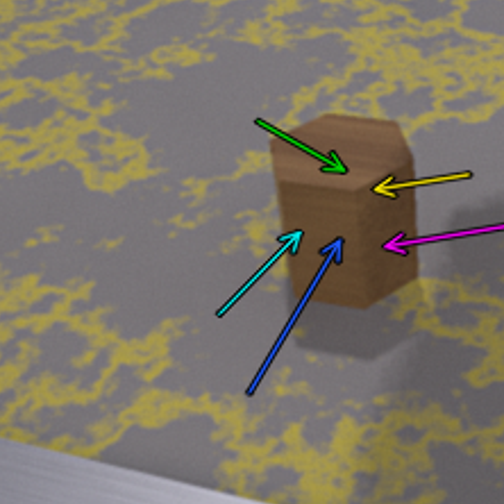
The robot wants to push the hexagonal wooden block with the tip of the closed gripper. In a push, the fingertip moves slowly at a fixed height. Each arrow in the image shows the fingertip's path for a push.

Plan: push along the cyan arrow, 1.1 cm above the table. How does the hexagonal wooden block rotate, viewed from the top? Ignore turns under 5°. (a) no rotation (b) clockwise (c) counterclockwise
b
